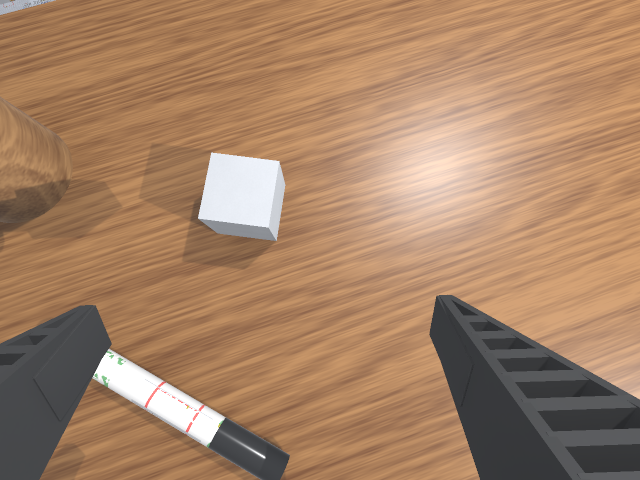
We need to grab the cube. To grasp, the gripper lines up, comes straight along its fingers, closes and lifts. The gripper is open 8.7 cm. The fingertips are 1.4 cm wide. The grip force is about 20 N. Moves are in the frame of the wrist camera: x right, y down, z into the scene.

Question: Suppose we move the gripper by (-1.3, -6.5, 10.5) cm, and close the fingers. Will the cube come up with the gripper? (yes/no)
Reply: yes

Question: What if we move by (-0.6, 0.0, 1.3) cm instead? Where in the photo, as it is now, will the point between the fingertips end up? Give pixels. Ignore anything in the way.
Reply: (255, 310)

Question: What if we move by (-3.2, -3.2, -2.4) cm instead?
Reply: (87, 186)

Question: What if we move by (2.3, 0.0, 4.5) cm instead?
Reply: (344, 293)

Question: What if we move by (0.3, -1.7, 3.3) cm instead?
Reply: (291, 252)
